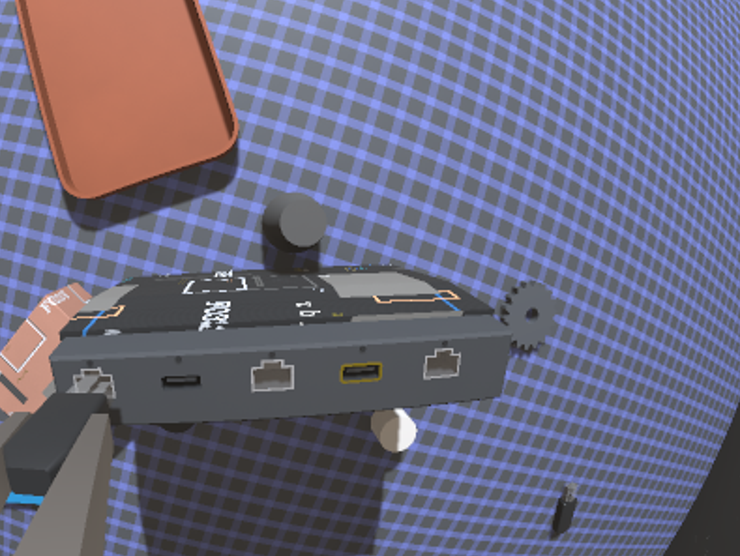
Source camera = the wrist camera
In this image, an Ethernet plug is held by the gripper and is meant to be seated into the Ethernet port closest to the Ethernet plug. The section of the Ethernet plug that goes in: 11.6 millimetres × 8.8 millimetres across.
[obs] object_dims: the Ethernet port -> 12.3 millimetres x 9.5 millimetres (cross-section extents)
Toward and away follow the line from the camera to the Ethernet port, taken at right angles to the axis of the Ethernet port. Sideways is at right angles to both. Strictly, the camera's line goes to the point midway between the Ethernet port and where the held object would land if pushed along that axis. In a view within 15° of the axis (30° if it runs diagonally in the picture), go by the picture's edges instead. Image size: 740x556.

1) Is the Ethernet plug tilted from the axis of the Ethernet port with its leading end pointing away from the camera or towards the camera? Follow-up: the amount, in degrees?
5° away
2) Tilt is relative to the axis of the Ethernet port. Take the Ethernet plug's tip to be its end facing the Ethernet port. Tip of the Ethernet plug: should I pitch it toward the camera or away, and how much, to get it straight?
Toward, 5°
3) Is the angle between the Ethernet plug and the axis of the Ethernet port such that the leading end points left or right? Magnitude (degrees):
4° right
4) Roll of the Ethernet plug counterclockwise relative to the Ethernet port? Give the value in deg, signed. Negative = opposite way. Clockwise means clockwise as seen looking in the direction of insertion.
-2
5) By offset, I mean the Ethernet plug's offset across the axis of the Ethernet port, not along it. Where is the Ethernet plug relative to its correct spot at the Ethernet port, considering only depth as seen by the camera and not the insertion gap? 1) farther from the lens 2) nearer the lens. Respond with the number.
2
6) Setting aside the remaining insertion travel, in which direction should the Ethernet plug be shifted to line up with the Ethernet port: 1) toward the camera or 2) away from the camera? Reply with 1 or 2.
2
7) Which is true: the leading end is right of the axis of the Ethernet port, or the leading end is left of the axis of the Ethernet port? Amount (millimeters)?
1 mm right
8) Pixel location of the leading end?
(94, 391)
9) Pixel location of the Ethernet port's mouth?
(94, 386)
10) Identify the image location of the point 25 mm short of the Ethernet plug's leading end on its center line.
(70, 425)
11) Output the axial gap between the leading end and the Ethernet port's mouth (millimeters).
8
